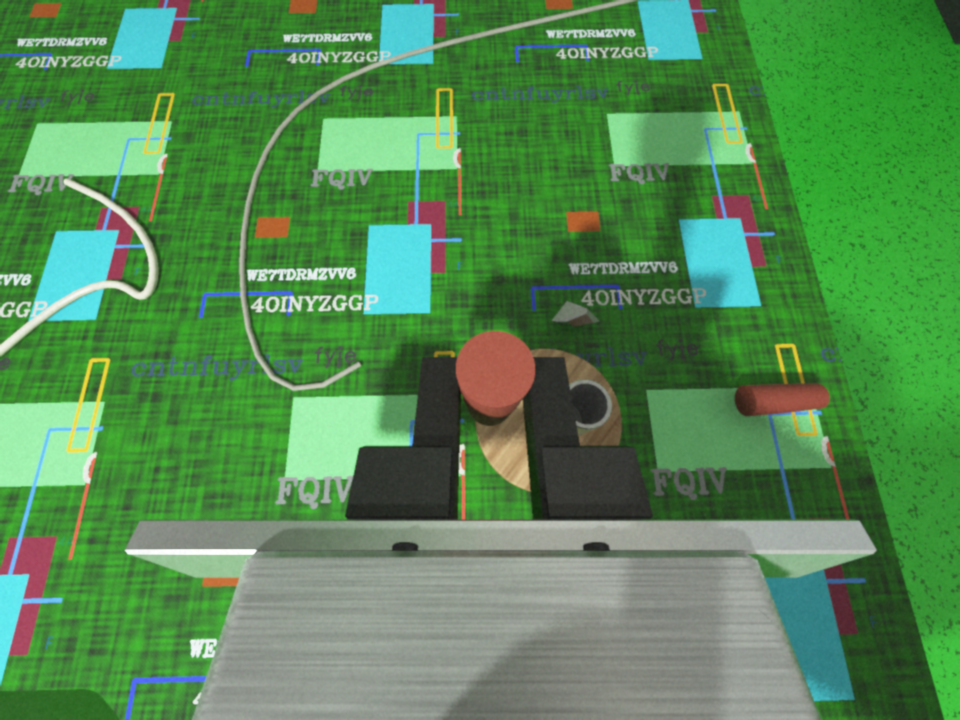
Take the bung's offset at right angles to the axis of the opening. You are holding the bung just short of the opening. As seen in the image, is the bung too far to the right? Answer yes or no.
No
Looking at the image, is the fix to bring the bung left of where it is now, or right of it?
The fix is to bring it right.
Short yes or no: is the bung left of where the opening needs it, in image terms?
Yes
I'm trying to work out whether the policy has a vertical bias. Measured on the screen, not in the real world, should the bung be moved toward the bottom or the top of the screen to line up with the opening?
Top
